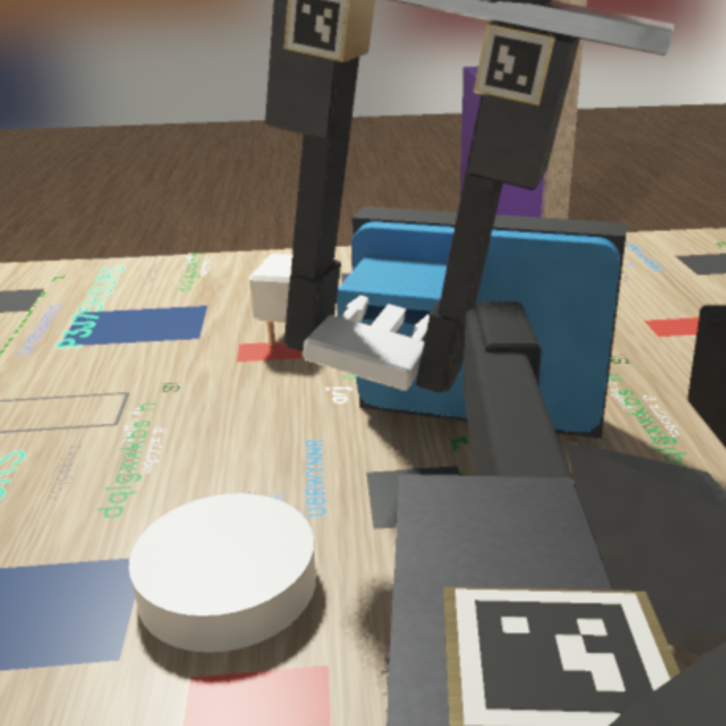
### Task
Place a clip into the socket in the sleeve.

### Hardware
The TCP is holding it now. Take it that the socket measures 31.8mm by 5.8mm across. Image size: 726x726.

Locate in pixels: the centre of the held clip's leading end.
(396, 312)
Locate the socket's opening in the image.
(391, 314)
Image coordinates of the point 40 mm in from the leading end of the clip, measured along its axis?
(356, 364)
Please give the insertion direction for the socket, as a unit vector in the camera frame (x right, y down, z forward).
[0.27, -0.45, 0.85]
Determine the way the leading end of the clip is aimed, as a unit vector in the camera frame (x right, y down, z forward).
[0.31, -0.44, 0.84]
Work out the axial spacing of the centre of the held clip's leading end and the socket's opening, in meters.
0.0070 m
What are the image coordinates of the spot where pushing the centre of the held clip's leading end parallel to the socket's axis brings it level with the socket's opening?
(401, 304)
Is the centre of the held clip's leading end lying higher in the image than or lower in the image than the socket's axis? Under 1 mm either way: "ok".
Higher
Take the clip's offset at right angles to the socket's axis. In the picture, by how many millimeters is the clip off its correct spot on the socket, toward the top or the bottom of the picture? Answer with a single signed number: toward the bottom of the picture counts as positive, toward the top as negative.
-4.3 mm
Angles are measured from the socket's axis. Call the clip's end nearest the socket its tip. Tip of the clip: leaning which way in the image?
Right
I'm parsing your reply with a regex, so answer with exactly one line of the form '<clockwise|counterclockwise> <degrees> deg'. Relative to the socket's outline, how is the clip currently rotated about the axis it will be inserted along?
clockwise 10 deg
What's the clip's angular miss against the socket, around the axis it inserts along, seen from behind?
10 degrees clockwise
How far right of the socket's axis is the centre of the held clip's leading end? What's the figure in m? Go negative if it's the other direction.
0.0036
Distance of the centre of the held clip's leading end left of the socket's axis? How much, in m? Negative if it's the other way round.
-0.0036
